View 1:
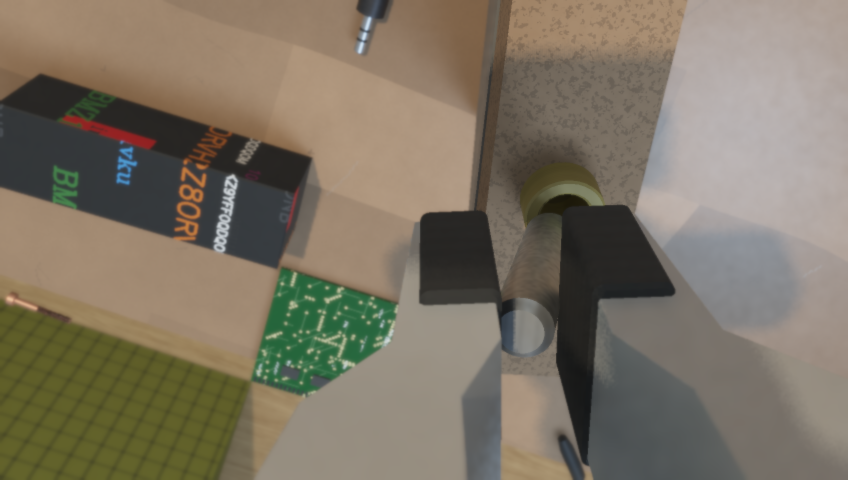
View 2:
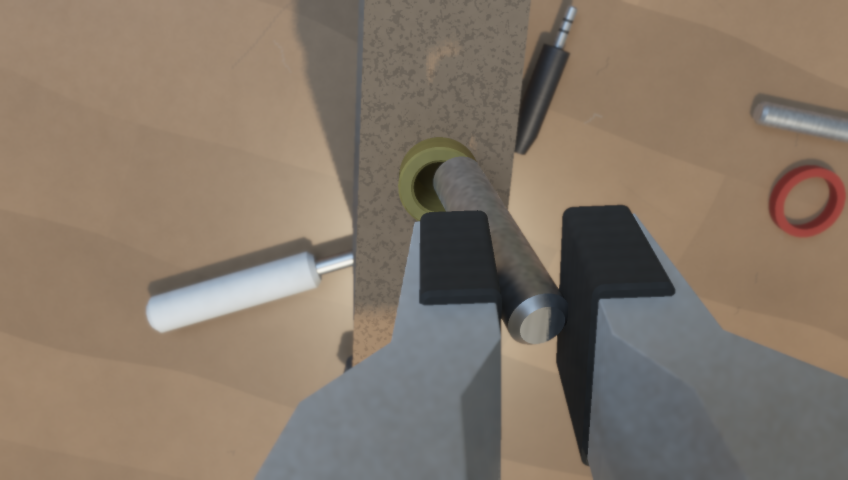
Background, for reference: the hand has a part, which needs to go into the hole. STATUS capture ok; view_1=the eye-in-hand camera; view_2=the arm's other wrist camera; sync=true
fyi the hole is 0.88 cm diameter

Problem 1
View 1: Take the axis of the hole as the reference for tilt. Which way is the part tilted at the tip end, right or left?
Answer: Right
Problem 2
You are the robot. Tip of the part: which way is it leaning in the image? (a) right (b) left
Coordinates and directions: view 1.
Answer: a
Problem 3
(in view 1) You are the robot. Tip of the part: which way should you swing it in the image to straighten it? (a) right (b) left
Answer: b
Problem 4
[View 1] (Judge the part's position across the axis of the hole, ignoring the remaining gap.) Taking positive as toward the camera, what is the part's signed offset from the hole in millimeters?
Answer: -1.6 mm
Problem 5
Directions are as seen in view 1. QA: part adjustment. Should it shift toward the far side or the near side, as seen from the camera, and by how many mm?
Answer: Near side, 1.6 mm
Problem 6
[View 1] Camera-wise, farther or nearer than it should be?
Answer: Farther
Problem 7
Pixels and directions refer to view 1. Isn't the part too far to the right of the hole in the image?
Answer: No
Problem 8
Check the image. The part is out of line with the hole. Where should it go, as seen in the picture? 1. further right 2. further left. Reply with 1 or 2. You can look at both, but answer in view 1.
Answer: 1
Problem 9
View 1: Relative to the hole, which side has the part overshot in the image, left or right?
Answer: Left
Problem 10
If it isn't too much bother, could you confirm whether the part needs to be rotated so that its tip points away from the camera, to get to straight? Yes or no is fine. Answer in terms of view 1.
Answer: No
